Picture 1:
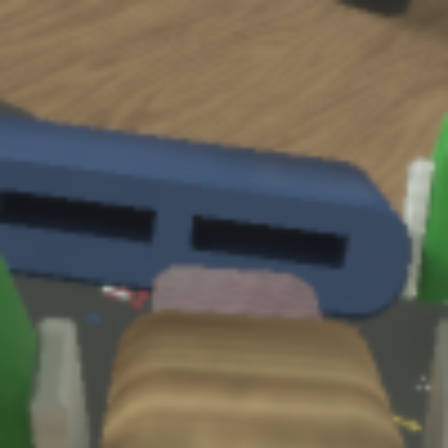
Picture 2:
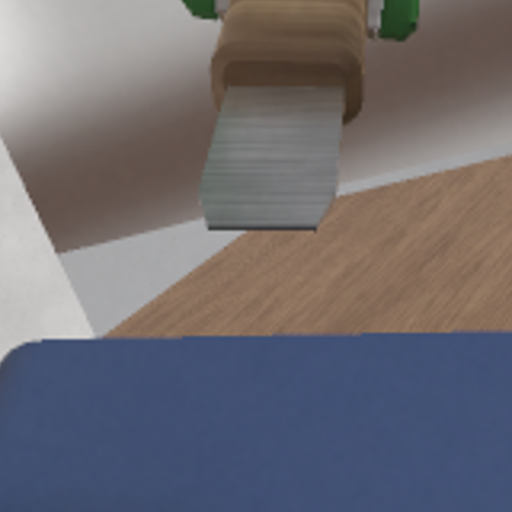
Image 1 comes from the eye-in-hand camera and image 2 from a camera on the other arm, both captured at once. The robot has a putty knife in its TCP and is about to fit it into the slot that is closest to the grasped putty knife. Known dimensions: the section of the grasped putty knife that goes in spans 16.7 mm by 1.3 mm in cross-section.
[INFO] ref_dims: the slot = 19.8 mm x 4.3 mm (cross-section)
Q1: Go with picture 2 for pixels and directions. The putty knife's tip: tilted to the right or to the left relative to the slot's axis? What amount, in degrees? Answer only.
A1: Right, 1 degree

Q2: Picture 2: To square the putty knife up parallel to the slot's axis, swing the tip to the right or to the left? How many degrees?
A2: Left, 1 degree

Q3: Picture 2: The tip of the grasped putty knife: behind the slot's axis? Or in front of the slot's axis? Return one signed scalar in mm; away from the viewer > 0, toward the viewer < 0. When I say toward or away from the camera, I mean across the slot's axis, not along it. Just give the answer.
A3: -1.5

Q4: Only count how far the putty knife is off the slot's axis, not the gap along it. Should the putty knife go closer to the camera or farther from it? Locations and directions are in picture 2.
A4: Farther

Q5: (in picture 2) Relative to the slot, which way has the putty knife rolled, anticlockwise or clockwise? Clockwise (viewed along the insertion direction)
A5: Anticlockwise

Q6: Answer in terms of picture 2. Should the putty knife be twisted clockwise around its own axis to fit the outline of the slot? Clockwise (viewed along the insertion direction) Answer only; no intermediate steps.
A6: Yes

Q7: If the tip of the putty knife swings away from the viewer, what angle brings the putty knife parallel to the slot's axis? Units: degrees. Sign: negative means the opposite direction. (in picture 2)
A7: 4

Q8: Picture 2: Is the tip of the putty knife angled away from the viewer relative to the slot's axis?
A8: No

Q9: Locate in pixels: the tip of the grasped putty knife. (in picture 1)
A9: (232, 272)

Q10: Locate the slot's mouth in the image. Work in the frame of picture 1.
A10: (268, 242)

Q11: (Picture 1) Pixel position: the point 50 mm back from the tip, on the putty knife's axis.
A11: (245, 413)

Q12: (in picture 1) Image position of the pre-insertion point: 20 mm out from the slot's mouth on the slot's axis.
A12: (271, 266)

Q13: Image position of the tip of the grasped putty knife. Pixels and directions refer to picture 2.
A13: (261, 228)

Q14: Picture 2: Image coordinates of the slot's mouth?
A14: (184, 386)

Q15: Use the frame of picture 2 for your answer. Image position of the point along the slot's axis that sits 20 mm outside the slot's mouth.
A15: (212, 271)

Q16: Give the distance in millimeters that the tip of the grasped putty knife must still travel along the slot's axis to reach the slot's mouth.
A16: 28.6 mm

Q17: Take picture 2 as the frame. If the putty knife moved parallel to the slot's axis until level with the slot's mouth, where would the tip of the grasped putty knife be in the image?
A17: (229, 385)

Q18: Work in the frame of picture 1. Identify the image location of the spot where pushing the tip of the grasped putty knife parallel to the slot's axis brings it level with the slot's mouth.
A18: (233, 237)

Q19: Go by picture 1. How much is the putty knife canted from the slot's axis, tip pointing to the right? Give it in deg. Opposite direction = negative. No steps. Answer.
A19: -2
